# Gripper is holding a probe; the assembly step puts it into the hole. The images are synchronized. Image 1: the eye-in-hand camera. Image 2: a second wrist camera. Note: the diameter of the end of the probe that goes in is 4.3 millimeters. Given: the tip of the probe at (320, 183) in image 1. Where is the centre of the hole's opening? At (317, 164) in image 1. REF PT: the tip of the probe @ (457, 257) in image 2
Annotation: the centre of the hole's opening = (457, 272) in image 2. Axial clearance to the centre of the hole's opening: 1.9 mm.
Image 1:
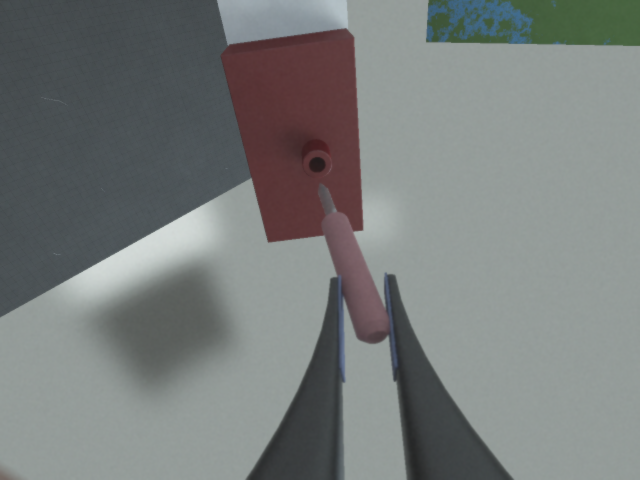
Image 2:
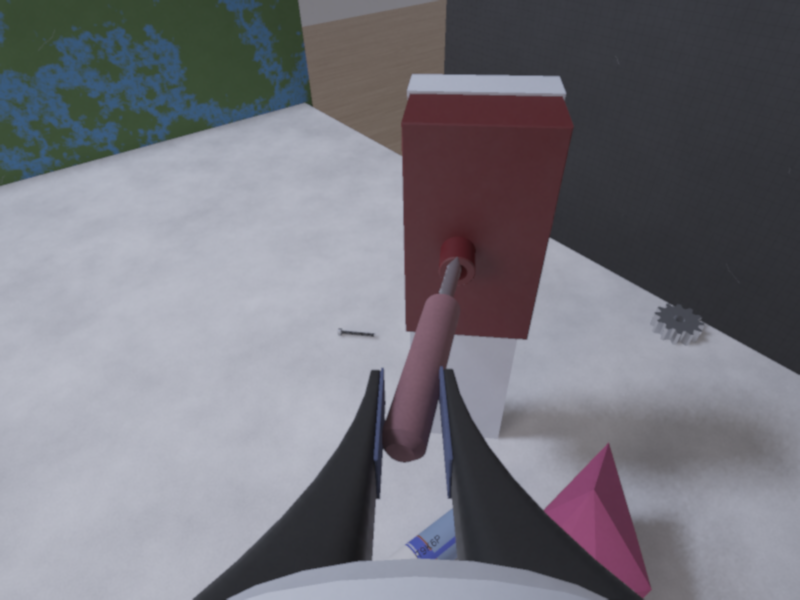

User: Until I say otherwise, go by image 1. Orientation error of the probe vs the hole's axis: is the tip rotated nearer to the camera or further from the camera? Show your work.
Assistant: If it were straight, the probe would be seen about 28° from end-on
It's seen about 34° from end-on
Its back end leans 34 - 28 = 6° further from the camera, so its tip points nearer to the camera
Answer: nearer
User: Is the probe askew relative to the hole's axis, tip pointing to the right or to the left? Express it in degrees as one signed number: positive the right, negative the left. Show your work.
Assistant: Tip at (320, 183)
50 mm back along its center line: (351, 269)
If it were straight, that would be at (330, 262)
The difference has a component of 20.6 px to the right
At about 3.32 px/mm, that's 20.6 / 3.32 = 6.2 mm
Its back end leans asin(6.2 / 50) = 7° that way, so its tip points to the left
Answer: -7
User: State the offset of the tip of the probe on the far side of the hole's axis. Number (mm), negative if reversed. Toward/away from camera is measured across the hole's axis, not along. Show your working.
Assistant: Image 1: tip at (320, 183), hole at (317, 164)
Image 2: tip at (457, 257), hole at (457, 272)
Let g be the gap along the axis, d the offset away from image 1's camera, and s the offset to the right in image 1
s ≈ 0.2 mm
In image 1 it looks 7.4 mm out along the axis: 0.43 g + 0.9 d = 7.4
In image 2 it looks -4.6 mm out along the axis: 0.62 g - 0.79 d - 0.01 s = -4.6
Solving: g = 1.9 mm, d = 7.3 mm
Answer: 7.3
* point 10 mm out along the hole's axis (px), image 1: (318, 176)
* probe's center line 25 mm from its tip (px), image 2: (443, 304)
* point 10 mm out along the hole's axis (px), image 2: (455, 292)
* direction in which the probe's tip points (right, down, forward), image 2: [0.24, -0.58, 0.78]
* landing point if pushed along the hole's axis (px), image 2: (457, 254)
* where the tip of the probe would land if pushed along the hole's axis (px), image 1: (319, 180)
